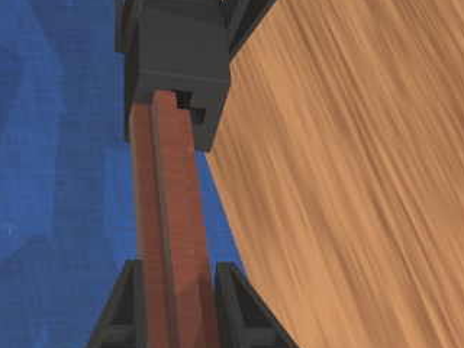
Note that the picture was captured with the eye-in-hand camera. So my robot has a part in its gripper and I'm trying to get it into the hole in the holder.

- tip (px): [158, 114]
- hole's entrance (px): [176, 113]
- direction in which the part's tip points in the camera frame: [-0.01, -0.74, 0.67]
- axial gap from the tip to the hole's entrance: 6.6 mm
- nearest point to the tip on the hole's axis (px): [177, 131]
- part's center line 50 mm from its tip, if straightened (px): [165, 272]
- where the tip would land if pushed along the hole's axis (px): [158, 97]
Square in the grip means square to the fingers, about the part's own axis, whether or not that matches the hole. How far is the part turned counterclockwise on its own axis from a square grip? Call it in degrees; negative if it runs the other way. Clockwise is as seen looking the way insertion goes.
-9
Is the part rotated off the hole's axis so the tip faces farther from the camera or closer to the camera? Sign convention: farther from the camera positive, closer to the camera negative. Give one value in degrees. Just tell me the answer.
0
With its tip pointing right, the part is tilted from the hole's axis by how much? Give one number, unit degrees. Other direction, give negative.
-2
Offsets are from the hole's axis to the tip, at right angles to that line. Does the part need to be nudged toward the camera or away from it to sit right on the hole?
Away from it
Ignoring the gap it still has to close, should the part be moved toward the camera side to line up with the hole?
No
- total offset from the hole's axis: 6.6 mm
